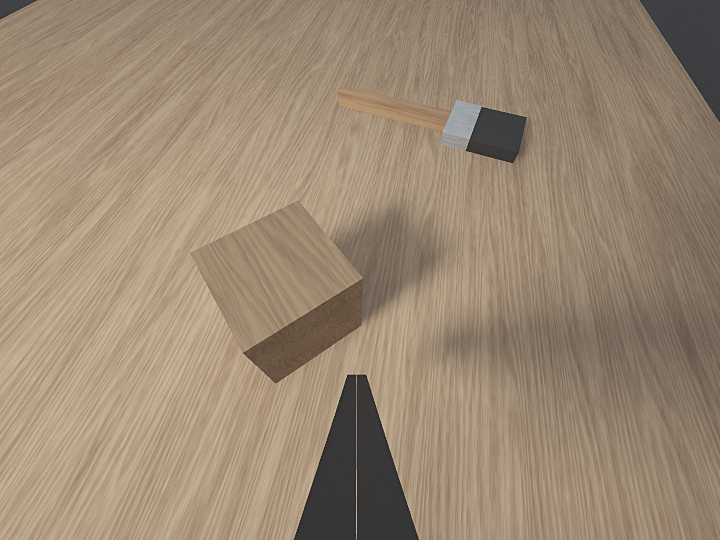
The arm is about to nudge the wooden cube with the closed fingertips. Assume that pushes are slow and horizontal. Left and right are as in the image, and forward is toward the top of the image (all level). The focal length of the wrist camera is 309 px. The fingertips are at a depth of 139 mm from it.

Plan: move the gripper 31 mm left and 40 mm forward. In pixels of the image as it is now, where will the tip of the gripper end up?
(296, 308)

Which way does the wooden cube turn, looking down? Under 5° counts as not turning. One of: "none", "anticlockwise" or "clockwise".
none

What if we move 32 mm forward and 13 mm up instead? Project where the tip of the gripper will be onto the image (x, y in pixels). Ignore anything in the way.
(357, 311)
